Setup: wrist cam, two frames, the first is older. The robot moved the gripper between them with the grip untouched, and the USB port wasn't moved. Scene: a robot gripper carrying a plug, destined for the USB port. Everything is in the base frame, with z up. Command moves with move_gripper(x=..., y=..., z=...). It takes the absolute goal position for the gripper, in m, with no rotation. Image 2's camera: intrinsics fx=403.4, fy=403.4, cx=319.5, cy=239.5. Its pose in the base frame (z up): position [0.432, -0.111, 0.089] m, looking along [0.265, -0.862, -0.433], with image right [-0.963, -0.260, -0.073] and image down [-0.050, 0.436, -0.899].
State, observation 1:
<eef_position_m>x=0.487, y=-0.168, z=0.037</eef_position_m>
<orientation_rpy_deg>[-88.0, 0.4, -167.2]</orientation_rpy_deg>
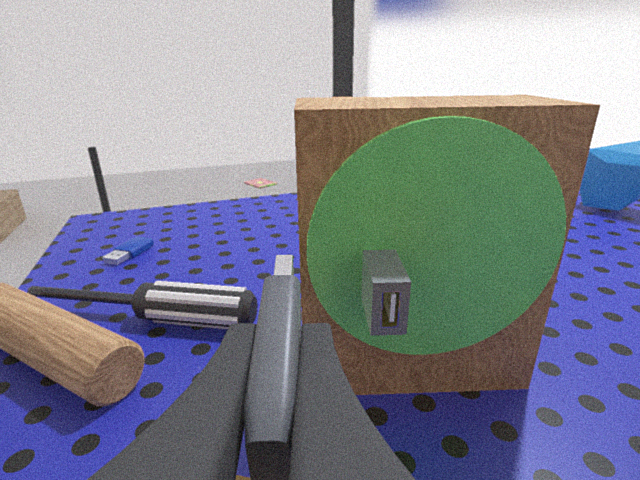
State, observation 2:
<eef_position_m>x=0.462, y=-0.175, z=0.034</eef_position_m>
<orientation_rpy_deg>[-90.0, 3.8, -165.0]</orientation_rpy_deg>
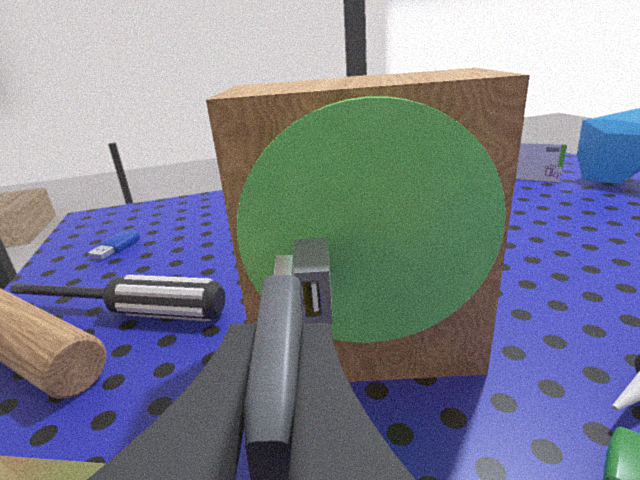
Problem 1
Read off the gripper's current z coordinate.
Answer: 0.034 m

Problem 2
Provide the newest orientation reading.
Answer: [-90.0, 3.8, -165.0]
